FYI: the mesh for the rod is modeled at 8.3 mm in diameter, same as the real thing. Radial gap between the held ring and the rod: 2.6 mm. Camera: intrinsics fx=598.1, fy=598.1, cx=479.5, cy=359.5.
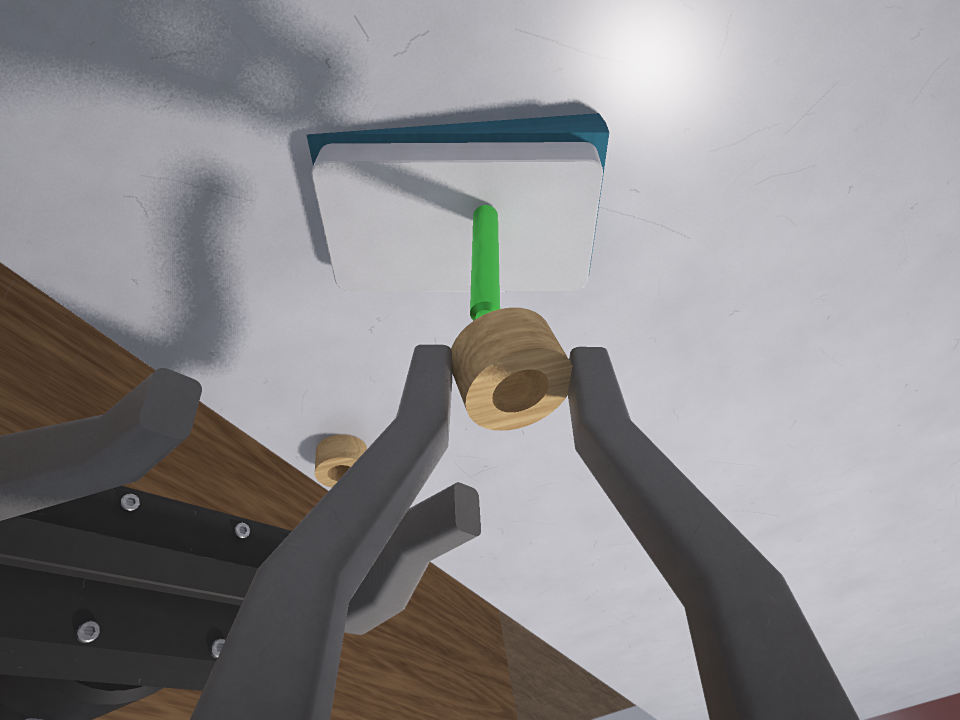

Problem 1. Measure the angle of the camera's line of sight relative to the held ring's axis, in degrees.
46
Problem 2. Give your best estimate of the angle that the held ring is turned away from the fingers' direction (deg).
17
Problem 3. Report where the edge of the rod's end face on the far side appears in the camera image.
(485, 324)
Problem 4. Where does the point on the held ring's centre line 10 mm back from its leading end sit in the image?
(514, 378)
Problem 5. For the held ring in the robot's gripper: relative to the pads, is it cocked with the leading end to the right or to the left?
Left
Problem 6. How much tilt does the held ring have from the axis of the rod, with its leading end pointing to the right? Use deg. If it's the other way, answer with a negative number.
-17
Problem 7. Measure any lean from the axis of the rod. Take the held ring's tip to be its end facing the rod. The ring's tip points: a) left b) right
a
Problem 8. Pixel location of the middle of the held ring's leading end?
(500, 349)
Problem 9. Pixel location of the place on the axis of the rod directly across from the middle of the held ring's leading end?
(484, 365)
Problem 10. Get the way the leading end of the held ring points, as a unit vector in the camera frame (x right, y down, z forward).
[-0.29, -0.66, 0.69]
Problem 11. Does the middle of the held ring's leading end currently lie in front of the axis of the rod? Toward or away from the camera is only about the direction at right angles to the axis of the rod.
Yes
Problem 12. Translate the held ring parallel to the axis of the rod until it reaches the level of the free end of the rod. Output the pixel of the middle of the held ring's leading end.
(499, 301)
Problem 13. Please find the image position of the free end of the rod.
(485, 317)
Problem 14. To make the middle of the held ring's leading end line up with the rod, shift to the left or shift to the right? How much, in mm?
3.8 mm left
